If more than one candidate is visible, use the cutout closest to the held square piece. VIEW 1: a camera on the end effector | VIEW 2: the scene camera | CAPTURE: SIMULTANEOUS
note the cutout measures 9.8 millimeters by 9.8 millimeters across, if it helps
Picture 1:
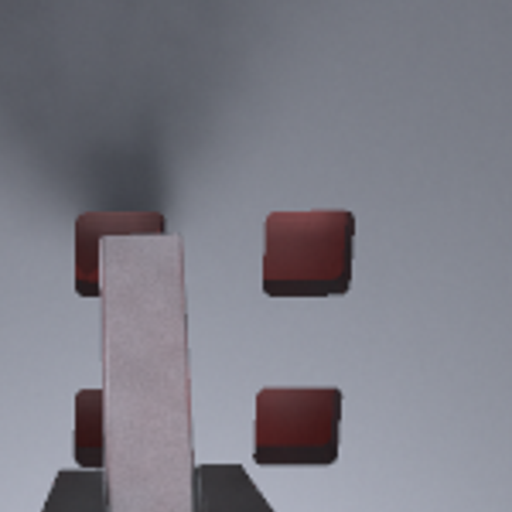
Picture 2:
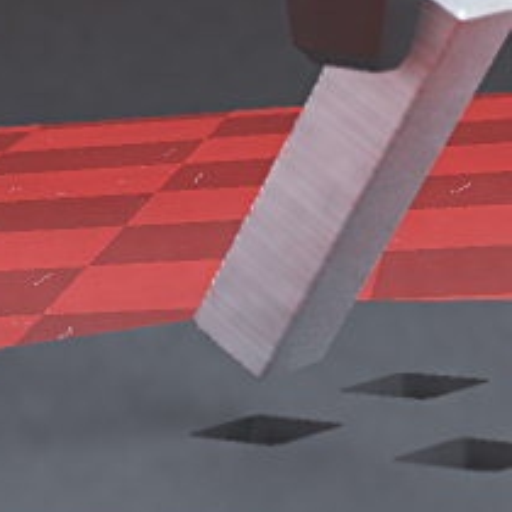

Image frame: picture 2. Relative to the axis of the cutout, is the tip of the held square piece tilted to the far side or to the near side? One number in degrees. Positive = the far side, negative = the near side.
24

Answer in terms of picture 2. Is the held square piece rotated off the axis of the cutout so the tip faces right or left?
Left

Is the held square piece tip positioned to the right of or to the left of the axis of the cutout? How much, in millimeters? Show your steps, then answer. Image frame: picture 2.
Tip at x=254, y=343, cutout at x=265, y=429
Gap along the axis ≈ 7.1 mm
Pushed straight in, it lands at x=258, y=423
Its miss has a component of 6.6 px left
Scale that way ≈ 12.05 px/mm
Offset = 6.6 / 12.05 = 0.5 mm
So: 0.5 mm left

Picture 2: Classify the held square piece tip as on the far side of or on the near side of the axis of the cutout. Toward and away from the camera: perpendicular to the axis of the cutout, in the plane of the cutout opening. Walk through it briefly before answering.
Picture 2: tip at x=254, y=343, cutout at x=265, y=429
Picture 1: tip at x=140, y=256, cutout at x=119, y=255
Let g be the gap along the axis, d the offset away from picture 2's camera, and s the offset to the right in picture 2
s ≈ -0.6 mm
In picture 2 it looks 7.5 mm out along the axis: 0.98 g + 0.21 d = 7.5
In picture 1 it looks 2.1 mm across the axis (right is positive): 0.87 d + 0.5 s = 2.1
Solving: g = 7.1 mm, d = 2.8 mm
So: Far side

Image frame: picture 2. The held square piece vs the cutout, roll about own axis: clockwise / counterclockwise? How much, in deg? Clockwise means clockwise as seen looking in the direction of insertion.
2 degrees counterclockwise
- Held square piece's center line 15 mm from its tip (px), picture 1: x=144, y=375
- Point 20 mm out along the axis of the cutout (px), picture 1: x=129, y=318
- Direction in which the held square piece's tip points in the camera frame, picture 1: [0.00, -0.87, 0.49]
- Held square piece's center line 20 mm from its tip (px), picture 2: x=357, y=155
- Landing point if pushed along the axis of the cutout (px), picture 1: x=136, y=235

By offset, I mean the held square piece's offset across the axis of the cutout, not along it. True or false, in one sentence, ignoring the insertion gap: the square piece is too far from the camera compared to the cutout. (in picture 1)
False, it is not too far from the camera.
